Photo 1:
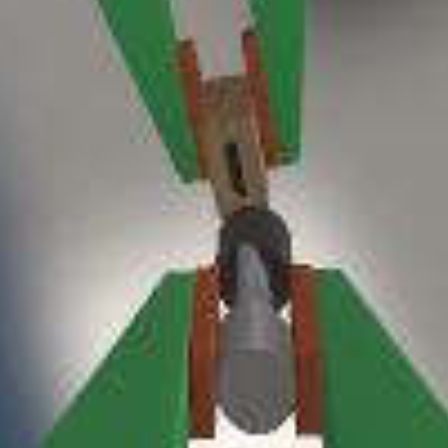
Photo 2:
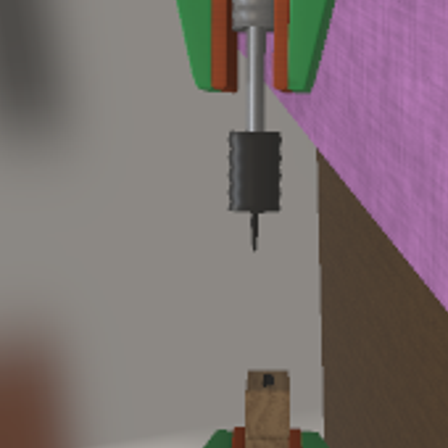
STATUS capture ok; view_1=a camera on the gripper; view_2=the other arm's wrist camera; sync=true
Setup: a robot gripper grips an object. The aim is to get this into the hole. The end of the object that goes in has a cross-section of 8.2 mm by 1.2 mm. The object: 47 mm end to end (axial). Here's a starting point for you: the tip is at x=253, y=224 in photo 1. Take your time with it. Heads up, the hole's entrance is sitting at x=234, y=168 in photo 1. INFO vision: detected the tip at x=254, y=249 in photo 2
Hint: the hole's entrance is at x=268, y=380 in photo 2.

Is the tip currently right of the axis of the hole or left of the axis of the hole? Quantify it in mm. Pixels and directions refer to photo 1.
2.7 mm right
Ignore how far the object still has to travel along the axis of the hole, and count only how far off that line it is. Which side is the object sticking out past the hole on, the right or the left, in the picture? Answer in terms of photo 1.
right
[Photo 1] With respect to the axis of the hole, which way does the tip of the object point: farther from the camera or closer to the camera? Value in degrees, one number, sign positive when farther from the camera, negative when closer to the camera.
1.9
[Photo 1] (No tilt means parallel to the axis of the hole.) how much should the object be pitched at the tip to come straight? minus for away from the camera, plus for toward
+1.9°
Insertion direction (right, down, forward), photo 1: [-0.01, -0.22, 0.98]
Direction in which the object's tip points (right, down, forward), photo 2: [-0.02, 0.98, 0.18]
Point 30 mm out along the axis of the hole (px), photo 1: x=231, y=250
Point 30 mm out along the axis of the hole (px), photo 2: x=271, y=210
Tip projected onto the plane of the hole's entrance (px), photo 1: x=253, y=163
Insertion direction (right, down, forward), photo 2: [-0.02, 0.99, 0.15]
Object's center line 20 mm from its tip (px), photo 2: x=255, y=132
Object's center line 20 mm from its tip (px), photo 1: x=254, y=283
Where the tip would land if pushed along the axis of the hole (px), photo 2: x=252, y=380
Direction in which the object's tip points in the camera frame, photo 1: [-0.01, -0.19, 0.98]
